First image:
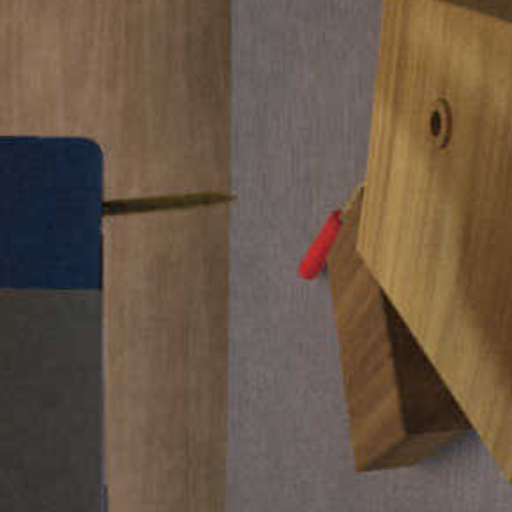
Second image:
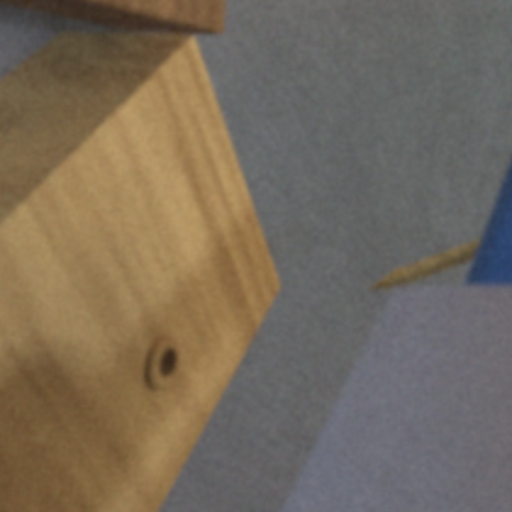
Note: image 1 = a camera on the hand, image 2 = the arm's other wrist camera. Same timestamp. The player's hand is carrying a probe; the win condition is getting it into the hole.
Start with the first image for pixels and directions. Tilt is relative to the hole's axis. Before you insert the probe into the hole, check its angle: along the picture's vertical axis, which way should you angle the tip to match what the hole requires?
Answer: Down
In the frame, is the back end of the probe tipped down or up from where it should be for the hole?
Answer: down
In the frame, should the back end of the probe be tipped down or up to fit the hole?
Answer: up
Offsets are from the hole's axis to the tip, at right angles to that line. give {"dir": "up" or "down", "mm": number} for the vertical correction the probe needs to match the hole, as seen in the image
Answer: {"dir": "up", "mm": 13}
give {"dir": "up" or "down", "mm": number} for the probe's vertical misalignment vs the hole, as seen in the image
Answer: {"dir": "down", "mm": 13}
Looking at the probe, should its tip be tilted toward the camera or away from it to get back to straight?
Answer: away
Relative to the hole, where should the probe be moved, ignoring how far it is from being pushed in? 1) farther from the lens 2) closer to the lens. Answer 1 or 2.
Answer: 2
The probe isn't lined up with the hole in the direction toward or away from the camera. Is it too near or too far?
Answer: Too far
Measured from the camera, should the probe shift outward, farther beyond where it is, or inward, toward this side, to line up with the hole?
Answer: Inward
